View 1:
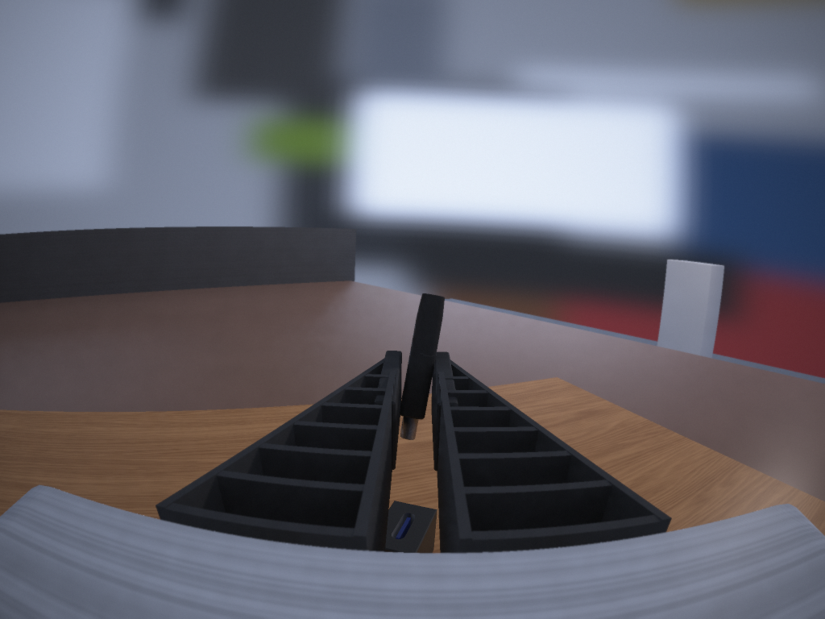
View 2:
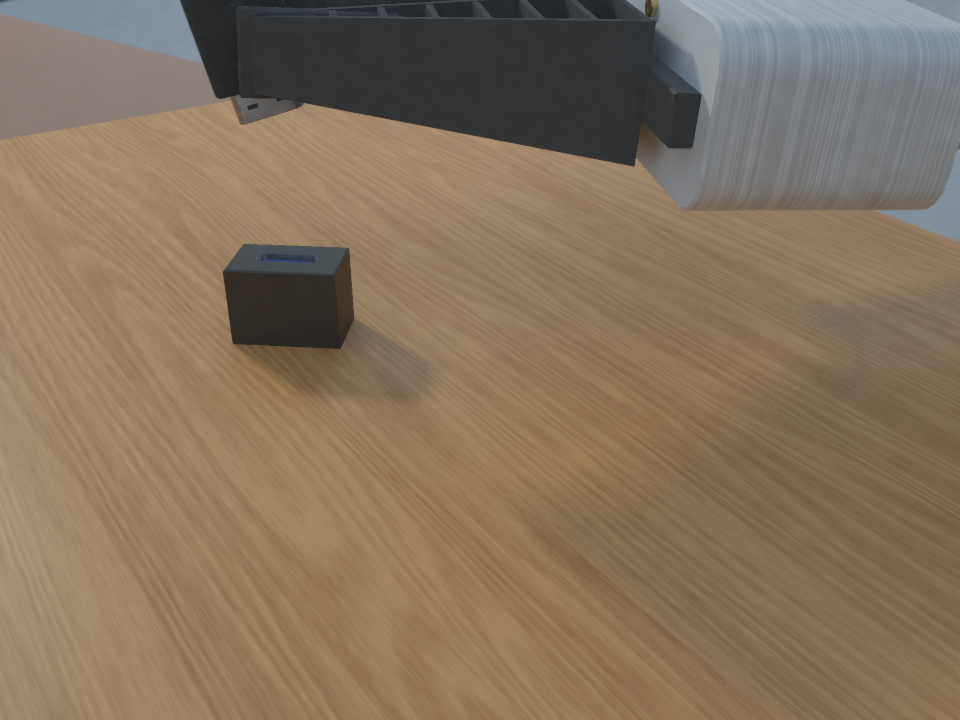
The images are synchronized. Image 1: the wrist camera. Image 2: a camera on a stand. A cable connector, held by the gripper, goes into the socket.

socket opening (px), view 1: (403, 525)
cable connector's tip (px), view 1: (407, 434)
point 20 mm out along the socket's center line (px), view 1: (405, 479)
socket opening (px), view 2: (287, 258)
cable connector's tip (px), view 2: (272, 114)
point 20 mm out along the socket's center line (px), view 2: (279, 183)
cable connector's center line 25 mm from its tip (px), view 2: (235, 9)
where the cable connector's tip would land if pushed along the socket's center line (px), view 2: (287, 258)
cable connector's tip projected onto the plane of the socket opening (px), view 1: (403, 525)
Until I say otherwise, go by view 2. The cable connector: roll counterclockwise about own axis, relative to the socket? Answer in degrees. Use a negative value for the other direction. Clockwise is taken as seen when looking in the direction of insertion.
17
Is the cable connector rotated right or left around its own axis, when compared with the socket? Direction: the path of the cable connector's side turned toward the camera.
right
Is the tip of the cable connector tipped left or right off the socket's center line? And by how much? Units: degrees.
right, 14 deg
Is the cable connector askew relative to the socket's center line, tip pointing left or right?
right
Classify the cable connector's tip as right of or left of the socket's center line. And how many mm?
0.0 mm
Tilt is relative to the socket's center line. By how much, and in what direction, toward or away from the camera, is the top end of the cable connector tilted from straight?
8° away from the camera
